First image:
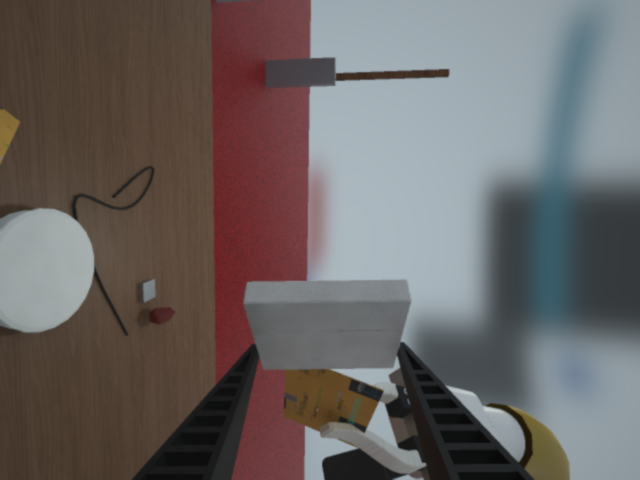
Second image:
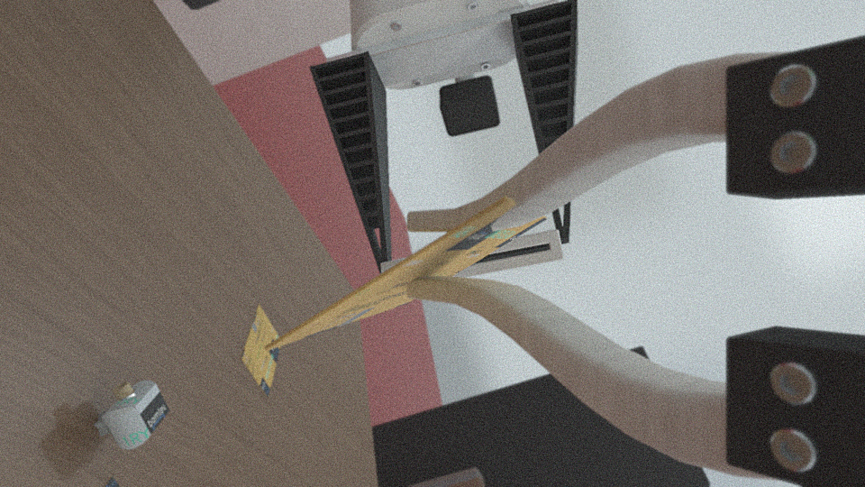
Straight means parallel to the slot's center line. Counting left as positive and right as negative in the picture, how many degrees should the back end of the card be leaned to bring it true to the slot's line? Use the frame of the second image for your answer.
-6.5°
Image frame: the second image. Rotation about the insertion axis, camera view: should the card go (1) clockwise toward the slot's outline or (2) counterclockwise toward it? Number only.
1
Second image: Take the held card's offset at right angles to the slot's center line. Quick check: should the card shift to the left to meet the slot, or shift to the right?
It should shift to the left.
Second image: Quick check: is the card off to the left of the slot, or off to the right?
It's off to the right.
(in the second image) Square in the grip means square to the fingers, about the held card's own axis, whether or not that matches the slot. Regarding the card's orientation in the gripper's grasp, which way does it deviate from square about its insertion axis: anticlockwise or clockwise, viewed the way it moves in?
Anticlockwise
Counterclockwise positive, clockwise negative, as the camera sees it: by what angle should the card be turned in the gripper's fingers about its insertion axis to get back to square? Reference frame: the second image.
-31.0°
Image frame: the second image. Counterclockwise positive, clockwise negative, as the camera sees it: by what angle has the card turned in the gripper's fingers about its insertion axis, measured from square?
31.0°
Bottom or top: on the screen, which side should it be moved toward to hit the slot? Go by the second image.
bottom
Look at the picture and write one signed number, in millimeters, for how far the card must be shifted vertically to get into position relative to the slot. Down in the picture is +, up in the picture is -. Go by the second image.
+0.7 mm
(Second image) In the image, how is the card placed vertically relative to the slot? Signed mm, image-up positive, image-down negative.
+0.7 mm
